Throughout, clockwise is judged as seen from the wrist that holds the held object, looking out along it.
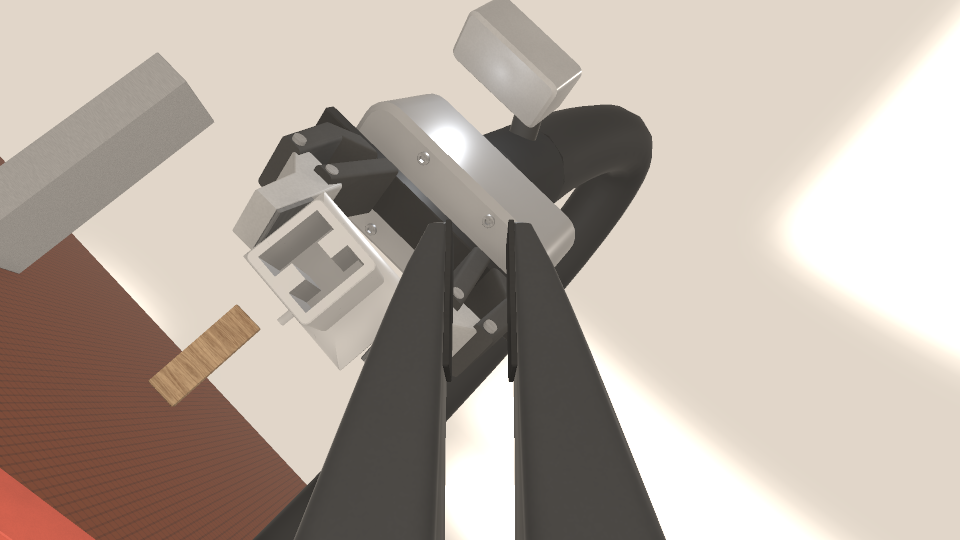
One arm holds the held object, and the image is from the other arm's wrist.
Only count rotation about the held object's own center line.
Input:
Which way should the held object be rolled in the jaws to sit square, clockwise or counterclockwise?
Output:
clockwise

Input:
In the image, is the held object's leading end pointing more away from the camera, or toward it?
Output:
toward

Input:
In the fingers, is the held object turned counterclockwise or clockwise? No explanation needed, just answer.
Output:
counterclockwise
